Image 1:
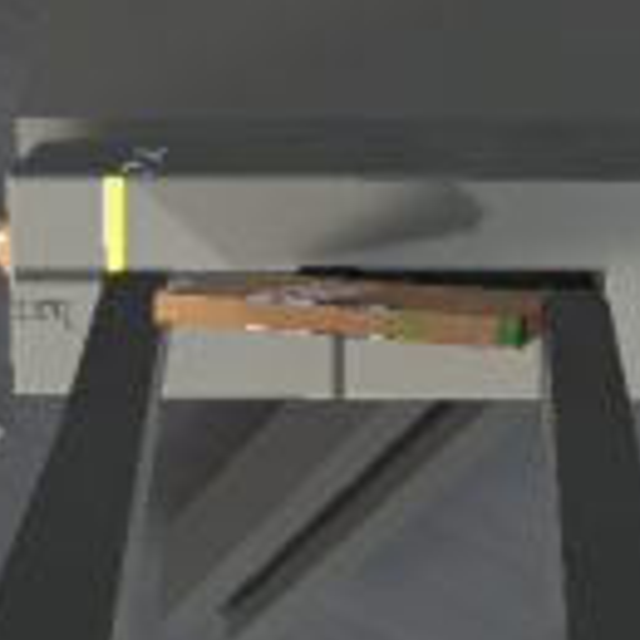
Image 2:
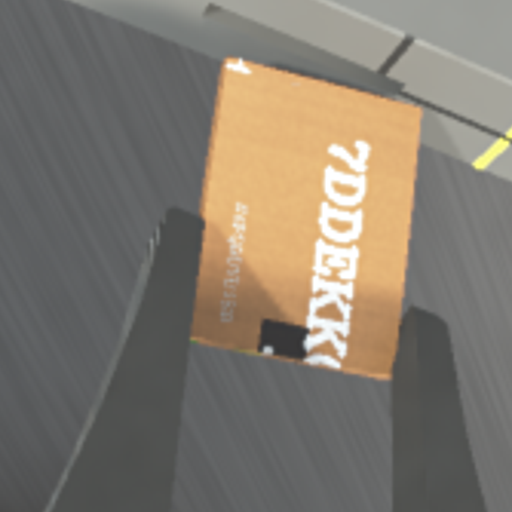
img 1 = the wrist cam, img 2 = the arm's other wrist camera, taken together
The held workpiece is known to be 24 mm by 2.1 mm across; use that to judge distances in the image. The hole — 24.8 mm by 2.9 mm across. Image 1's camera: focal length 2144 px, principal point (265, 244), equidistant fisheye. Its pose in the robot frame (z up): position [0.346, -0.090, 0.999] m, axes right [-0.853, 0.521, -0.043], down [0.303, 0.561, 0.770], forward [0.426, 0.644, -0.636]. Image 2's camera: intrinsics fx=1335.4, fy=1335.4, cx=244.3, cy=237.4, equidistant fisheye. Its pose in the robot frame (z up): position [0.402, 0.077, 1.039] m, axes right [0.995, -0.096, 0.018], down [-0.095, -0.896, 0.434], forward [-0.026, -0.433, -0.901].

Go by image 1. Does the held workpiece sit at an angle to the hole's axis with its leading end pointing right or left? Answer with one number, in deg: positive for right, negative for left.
9.7
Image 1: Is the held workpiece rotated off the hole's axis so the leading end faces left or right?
right
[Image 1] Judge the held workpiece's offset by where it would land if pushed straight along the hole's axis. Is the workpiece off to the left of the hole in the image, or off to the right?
It's off to the left.
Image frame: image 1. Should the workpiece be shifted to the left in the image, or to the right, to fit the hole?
It should be shifted to the right.
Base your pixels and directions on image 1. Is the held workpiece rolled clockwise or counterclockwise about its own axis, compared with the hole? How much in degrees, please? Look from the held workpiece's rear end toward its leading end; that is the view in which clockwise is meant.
clockwise, 2.3°
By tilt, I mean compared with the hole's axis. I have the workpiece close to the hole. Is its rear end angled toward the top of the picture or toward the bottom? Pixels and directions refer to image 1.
Top
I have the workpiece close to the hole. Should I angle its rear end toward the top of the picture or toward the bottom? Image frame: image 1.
Bottom
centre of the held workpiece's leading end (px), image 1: (412, 297)
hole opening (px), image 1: (451, 285)
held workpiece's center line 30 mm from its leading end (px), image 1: (339, 317)
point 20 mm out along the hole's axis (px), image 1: (458, 349)
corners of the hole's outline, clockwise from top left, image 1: (297, 266), (606, 268), (605, 303), (297, 301)
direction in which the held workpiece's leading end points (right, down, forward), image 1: [0.23, -0.02, 0.97]
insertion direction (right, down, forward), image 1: [0.06, -0.21, 0.98]
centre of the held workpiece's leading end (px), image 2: (323, 84)
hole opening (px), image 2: (304, 49)
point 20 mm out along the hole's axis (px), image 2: (265, 195)
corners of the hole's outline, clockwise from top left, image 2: (209, 2), (406, 84), (395, 96), (201, 15)
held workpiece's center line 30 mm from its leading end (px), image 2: (291, 341)
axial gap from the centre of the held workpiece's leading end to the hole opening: 4 mm
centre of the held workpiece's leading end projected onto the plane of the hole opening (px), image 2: (330, 59)
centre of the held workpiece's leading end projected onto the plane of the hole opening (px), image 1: (412, 286)
